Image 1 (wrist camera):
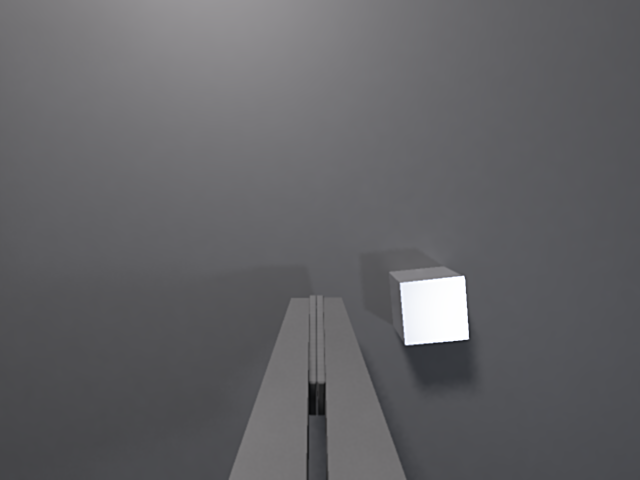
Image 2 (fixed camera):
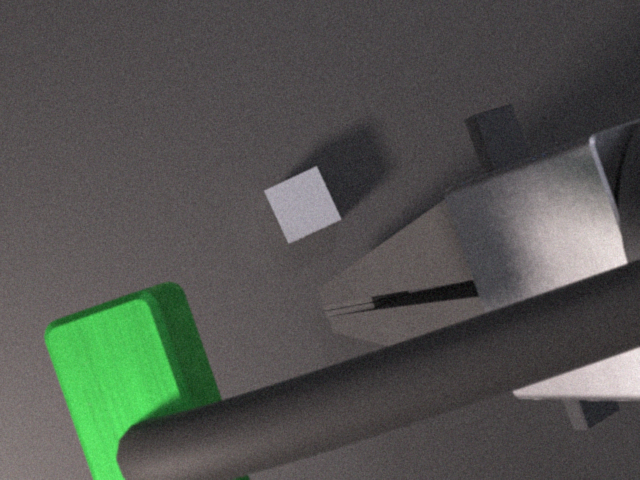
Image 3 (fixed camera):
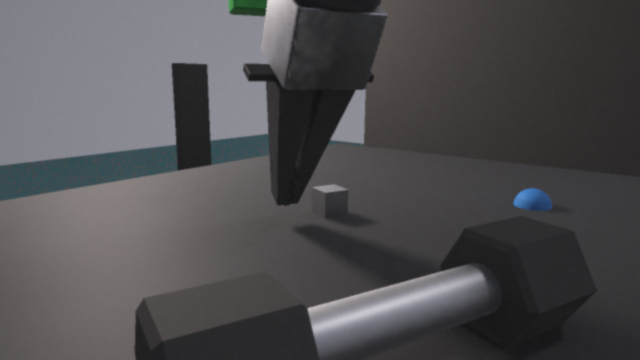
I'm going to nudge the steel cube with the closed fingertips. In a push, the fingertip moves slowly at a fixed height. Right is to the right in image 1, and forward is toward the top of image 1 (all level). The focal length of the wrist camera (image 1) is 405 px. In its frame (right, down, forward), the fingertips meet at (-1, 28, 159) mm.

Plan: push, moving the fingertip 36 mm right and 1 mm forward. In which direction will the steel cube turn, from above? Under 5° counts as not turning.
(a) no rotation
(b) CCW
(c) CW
a
